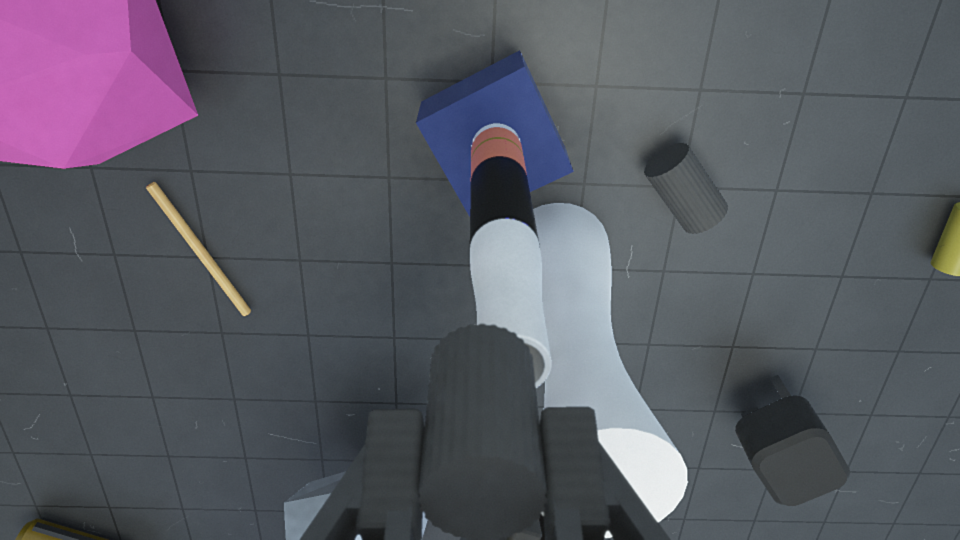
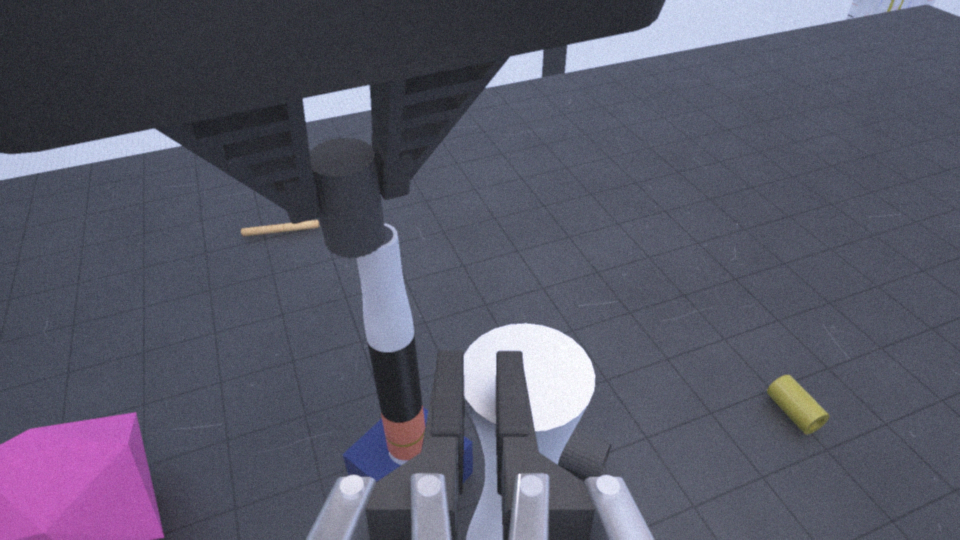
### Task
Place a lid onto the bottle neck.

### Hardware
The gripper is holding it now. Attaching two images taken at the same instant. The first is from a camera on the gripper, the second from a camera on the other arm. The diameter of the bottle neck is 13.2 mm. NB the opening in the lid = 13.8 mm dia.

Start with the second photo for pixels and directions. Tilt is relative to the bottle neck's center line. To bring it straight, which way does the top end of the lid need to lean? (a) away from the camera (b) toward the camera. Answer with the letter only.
a

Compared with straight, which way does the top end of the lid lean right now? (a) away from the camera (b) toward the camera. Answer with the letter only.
b

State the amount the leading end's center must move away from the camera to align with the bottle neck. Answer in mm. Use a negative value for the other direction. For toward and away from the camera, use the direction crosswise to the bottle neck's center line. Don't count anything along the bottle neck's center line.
0.1

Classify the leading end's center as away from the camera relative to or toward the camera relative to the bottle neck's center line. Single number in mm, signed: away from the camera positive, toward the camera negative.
-0.1
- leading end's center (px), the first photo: (482, 364)
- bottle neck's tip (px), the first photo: (514, 366)
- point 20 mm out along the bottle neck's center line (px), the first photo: (521, 449)
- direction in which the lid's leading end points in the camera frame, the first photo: [0.00, -0.54, 0.84]
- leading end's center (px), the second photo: (355, 237)
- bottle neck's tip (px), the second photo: (375, 235)
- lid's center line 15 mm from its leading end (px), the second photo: (348, 197)
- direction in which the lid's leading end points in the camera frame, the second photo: [-0.01, 0.71, 0.71]
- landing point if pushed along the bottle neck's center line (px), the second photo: (355, 238)
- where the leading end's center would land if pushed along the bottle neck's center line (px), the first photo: (482, 362)

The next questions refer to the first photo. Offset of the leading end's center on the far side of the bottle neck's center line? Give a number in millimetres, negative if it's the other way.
-1.2
